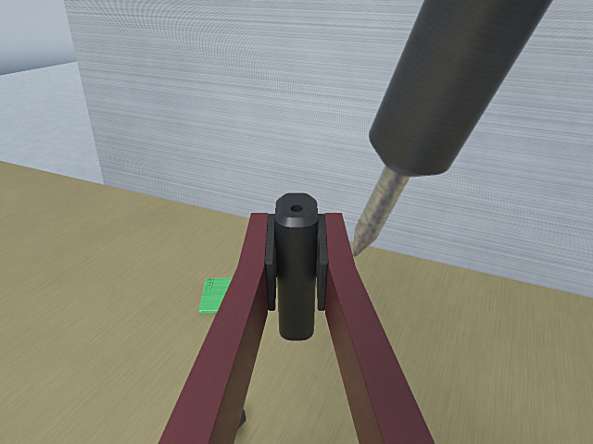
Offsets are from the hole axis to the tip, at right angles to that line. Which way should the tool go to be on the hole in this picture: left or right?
left
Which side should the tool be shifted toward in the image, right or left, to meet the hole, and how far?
Left, 11.0 mm
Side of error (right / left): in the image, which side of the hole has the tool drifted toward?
Right
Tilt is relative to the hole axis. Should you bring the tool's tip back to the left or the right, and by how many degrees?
The right, 14°
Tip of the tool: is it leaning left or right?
Left.
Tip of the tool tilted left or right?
Left
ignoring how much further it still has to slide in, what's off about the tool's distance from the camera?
it's too close
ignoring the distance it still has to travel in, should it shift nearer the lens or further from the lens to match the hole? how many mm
further from the lens, 63.3 mm
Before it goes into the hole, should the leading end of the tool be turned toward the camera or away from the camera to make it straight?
toward
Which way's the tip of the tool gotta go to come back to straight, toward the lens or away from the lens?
Toward
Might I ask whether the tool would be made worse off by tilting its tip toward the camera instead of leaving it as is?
No
